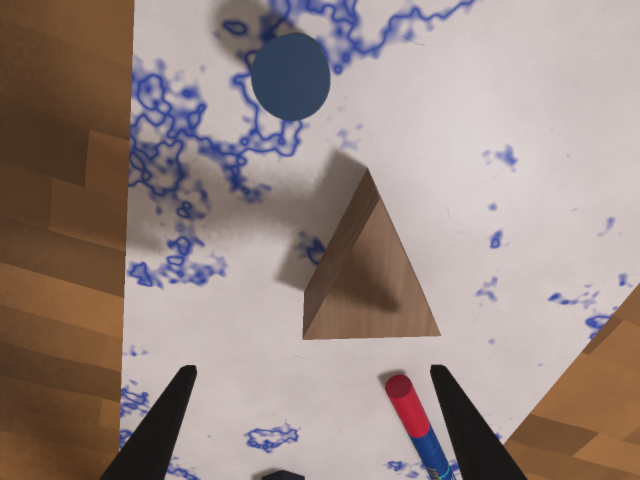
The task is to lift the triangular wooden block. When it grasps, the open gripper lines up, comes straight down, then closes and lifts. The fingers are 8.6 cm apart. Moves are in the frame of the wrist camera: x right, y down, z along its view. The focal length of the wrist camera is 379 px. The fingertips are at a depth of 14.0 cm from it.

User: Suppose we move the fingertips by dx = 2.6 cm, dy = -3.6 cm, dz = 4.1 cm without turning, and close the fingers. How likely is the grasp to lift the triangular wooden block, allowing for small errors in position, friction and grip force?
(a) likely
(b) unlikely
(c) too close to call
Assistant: a
